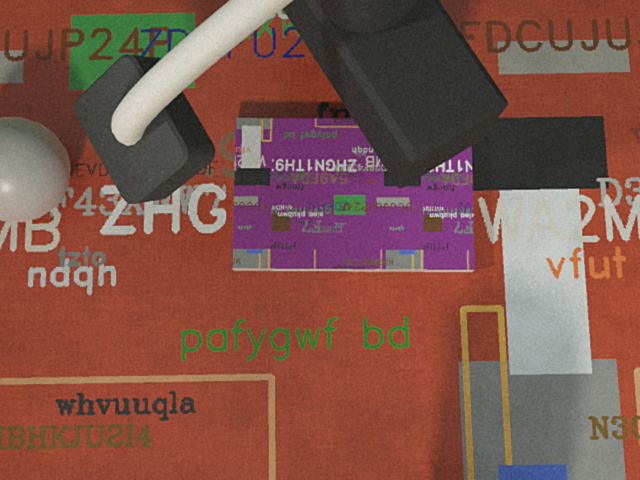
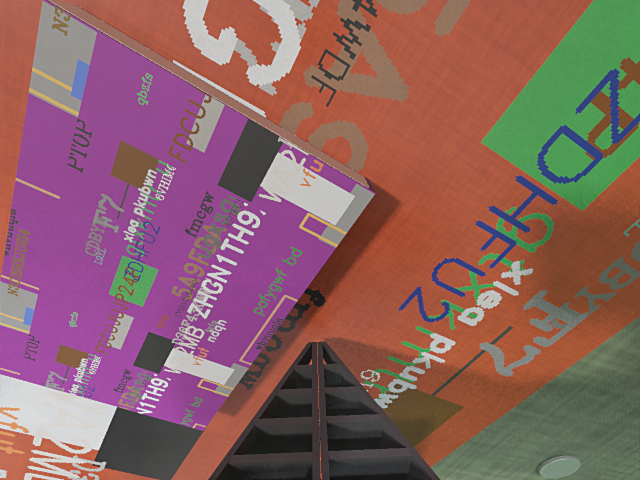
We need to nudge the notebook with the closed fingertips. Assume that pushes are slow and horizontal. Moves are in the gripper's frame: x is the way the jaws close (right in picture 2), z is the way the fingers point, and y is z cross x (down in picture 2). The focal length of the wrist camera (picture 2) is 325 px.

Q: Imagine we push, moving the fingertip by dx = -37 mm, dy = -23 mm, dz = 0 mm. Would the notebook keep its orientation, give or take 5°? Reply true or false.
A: true

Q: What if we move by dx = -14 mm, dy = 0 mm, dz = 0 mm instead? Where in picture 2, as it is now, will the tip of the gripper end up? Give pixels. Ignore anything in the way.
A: (283, 349)

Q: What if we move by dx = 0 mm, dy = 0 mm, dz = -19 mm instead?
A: (318, 391)
